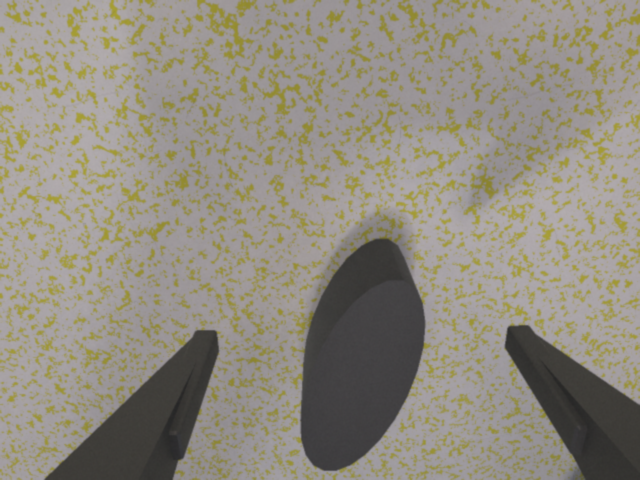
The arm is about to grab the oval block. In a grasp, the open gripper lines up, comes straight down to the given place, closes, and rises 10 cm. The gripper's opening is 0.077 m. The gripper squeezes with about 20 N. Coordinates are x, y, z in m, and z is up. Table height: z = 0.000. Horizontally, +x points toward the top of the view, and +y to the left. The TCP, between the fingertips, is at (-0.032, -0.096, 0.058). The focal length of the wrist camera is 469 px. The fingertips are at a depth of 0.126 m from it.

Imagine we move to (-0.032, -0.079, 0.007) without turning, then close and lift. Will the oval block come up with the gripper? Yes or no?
No
